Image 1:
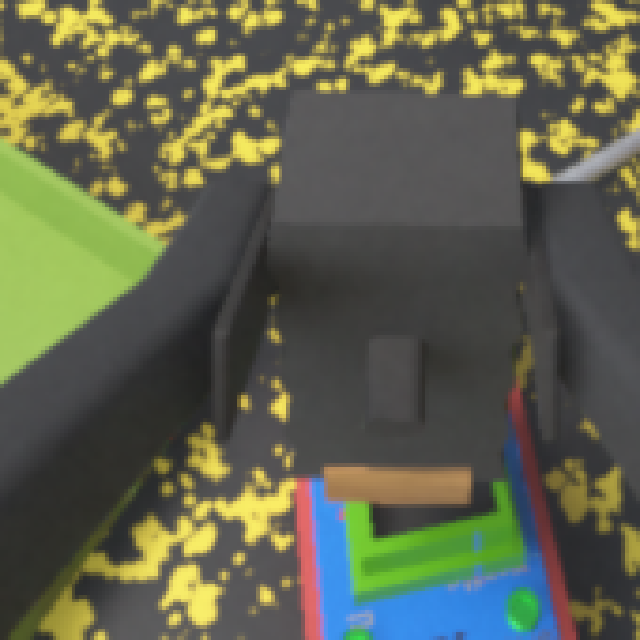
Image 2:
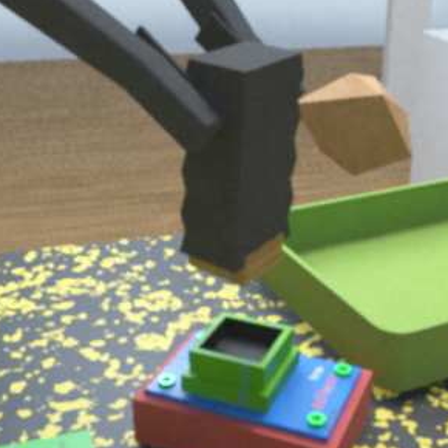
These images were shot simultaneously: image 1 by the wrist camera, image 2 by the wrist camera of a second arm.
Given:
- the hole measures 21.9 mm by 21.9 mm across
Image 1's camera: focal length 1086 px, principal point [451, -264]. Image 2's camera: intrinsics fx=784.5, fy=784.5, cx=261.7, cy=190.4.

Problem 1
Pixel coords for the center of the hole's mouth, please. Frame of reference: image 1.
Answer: [425, 455]
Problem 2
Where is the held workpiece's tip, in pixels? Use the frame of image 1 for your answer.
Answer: [399, 430]
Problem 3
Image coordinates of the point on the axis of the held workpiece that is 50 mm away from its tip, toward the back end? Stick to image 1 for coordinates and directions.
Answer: [400, 244]
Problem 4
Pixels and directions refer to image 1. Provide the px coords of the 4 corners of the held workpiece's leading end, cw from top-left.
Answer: [340, 363], [463, 365], [464, 503], [329, 502]
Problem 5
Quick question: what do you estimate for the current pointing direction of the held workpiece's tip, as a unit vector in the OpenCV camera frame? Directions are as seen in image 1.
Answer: [-0.03, 0.85, 0.53]
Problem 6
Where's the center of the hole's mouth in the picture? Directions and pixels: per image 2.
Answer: [242, 338]
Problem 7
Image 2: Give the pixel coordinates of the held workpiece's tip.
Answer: [235, 264]
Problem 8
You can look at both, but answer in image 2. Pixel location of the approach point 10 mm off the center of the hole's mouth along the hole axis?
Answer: [242, 311]
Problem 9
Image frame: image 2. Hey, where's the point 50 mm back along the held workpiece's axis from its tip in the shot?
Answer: [243, 118]
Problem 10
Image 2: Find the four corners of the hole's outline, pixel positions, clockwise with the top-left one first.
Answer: [225, 315], [285, 329], [260, 363], [197, 348]
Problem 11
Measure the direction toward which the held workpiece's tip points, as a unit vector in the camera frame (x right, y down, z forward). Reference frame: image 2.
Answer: [-0.06, 0.91, 0.41]
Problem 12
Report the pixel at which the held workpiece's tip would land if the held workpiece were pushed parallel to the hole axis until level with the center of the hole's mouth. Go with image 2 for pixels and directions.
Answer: [235, 328]
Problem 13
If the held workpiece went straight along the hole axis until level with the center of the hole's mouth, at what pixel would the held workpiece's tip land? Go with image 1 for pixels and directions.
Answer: [401, 490]
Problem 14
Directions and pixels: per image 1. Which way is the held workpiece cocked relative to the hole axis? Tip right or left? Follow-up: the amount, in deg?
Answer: Left, 1°
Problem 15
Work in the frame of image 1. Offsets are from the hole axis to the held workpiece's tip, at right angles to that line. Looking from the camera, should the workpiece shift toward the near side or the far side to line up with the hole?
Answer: Far side
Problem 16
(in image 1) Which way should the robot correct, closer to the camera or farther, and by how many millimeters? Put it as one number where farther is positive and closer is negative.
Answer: +5.2 mm
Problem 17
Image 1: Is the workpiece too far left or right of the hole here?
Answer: left
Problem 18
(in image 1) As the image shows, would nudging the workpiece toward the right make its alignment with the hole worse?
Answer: No
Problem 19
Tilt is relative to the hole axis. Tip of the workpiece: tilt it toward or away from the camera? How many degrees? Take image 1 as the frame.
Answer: Away, 4°
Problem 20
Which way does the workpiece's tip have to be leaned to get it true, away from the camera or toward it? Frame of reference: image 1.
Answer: Away
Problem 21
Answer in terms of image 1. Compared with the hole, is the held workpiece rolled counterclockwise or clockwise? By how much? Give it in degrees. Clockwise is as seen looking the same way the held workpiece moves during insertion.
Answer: Clockwise, 11°
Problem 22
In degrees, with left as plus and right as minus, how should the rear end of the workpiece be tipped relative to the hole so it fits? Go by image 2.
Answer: +3°
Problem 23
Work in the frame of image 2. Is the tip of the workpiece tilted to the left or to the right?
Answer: The tip is tilted to the left.
